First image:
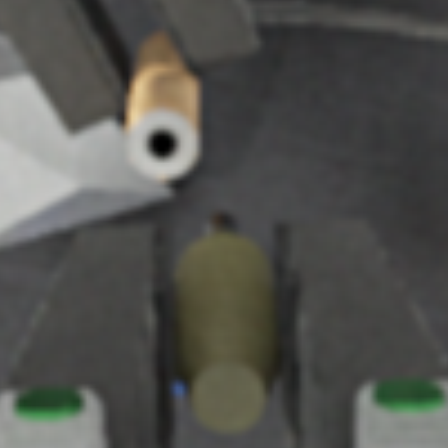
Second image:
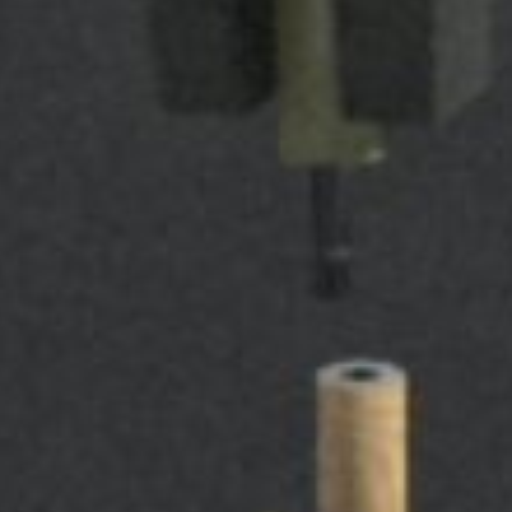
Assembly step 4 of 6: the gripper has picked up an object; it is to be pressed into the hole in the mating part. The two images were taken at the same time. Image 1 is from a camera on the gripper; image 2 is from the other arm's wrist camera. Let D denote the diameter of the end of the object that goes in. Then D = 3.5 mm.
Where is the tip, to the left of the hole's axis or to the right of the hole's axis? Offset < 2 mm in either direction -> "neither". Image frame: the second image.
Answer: Left
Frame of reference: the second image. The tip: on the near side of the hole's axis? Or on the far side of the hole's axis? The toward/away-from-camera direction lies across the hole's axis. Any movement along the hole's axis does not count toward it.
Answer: Far side
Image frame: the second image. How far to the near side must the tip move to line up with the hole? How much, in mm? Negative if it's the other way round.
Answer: 9.9
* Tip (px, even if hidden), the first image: [222, 226]
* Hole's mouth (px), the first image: [162, 144]
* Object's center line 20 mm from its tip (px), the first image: [225, 306]
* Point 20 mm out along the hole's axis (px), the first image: [157, 211]
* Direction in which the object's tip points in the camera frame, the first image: [0.03, -0.14, 0.99]
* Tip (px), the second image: [331, 296]
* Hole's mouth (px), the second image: [360, 374]
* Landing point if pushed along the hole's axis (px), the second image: [332, 344]
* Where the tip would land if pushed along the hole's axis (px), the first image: [221, 209]
